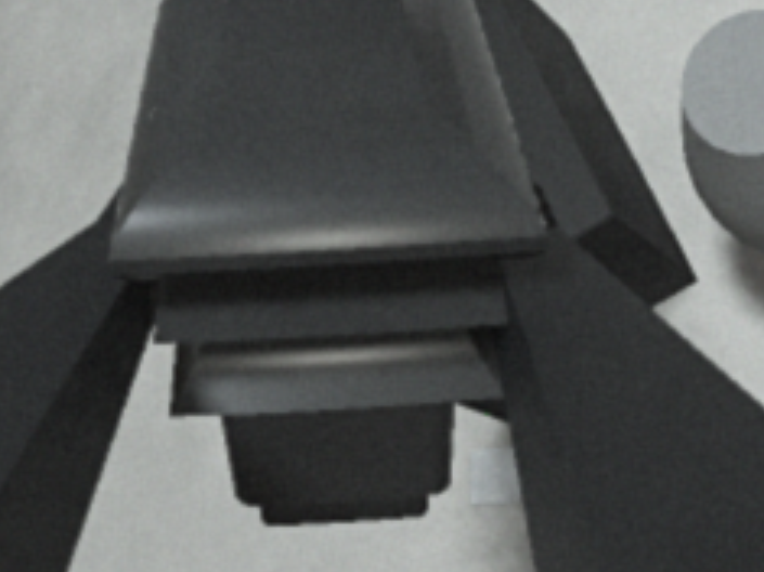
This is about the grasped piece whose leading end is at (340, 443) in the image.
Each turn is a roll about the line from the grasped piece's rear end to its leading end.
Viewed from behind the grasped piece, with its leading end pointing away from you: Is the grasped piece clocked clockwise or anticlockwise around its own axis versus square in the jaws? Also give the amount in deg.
4° anticlockwise
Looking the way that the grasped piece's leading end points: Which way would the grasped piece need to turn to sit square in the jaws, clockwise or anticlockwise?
Clockwise
